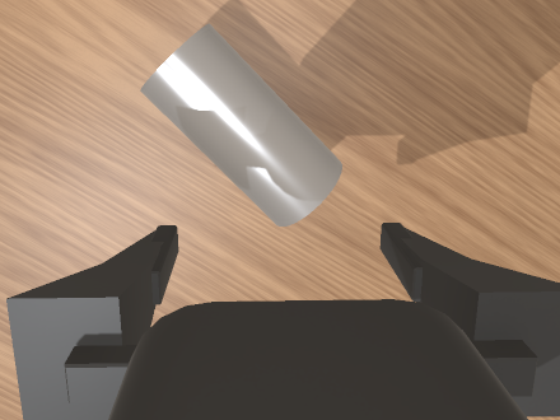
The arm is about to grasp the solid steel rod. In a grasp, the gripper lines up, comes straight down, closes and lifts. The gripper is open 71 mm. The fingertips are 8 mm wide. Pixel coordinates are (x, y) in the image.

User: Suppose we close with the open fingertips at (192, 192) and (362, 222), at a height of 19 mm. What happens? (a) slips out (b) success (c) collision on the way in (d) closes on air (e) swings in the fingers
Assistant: a
